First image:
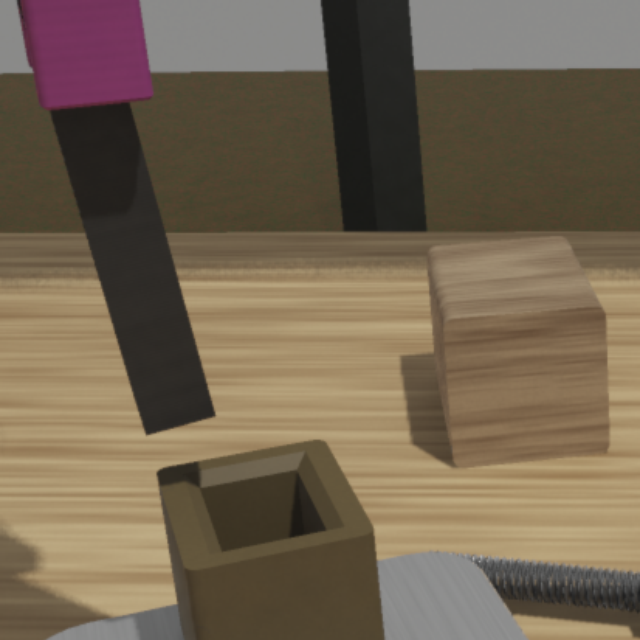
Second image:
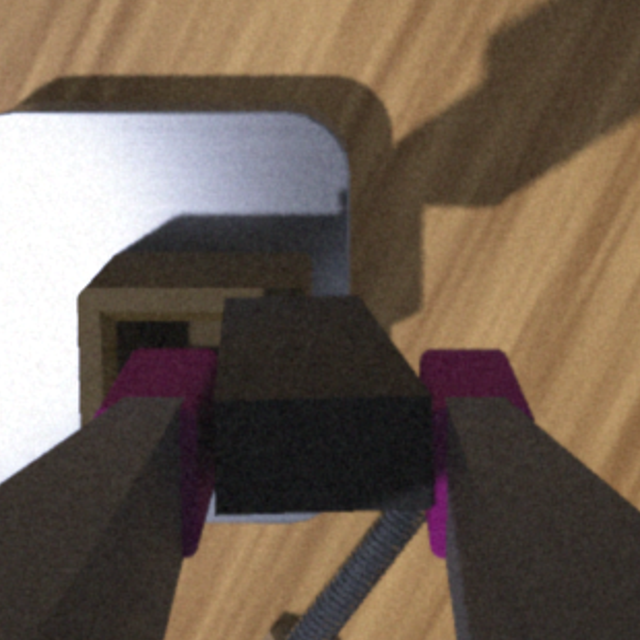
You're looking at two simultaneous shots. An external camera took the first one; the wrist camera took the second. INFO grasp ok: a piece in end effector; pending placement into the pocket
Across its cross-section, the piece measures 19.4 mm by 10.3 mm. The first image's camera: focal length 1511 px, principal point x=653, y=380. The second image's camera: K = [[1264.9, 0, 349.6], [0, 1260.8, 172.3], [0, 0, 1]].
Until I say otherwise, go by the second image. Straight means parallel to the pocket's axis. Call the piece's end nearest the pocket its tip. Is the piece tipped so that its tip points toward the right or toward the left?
Its tip points toward the left.
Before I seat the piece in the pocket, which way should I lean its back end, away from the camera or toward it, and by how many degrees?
Away from the camera, by 7.5 degrees.
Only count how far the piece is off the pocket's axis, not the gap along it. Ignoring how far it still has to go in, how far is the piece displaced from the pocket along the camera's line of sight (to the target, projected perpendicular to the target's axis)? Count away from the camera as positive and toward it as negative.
-13 mm
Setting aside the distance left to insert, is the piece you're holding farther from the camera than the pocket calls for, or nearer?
Nearer
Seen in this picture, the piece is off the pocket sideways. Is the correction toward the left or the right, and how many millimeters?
Toward the left, 12 mm
